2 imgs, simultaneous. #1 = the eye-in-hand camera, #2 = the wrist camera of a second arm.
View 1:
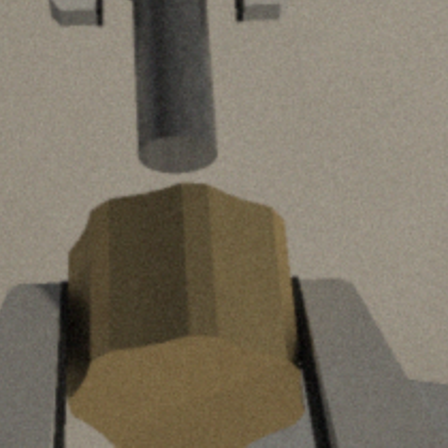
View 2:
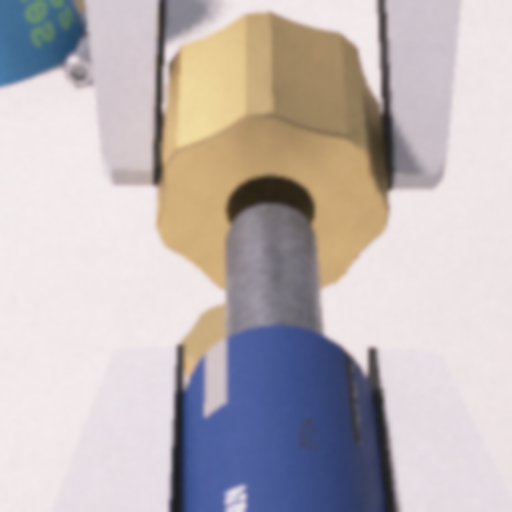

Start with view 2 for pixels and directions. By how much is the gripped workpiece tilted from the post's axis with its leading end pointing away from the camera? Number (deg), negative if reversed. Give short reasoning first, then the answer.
Leading end at (270, 210)
10 mm back along its center line: (269, 145)
If it were straight, that would be at (268, 158)
The difference has a component of 14.2 px toward the camera
At about 8.71 px/mm, that's 14.2 / 8.71 = 1.6 mm
Its tail end leans asin(1.6 / 10) = 9° that way, so its leading end points away from the camera
=> +9
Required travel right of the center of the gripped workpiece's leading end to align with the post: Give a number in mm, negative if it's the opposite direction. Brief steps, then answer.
Leading end at (270, 210), post at (271, 244)
Gap along the axis ≈ 9.5 mm
Pushed straight on, it lands at (273, 264)
Its miss has a component of 1.1 px right
Scale that way ≈ 10.87 px/mm
Offset = 1.1 / 10.87 = 0.1 mm
=> -0.1
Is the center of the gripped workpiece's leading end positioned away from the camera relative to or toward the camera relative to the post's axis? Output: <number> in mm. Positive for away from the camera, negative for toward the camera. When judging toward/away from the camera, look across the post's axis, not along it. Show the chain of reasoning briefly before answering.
View 2: leading end at (270, 210), post at (271, 244)
View 1: leading end at (180, 247), post at (178, 155)
Let g be the gap along the axis, d the offset away from view 2's camera, and s the offset to the right in view 2
s ≈ 0.1 mm
In view 2 it looks 3.2 mm out along the axis: 0.53 g - 0.85 d = 3.2
In view 1 it looks 9.4 mm out along the axis: 0.89 g + 0.46 d - 0.04 s = 9.4
Solving: g = 9.5 mm, d = 2.1 mm
=> +2.1
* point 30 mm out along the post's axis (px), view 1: (194, 440)
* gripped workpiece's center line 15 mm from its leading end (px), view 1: (187, 379)
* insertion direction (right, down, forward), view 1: [-0.01, -0.80, 0.61]
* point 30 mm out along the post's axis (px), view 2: (264, 92)
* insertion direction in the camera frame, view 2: [-0.03, 0.34, -0.94]
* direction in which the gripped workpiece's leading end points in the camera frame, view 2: [-0.04, 0.49, -0.87]
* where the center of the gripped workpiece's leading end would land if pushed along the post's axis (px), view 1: (175, 164)
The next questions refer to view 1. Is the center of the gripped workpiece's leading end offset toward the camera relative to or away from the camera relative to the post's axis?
away
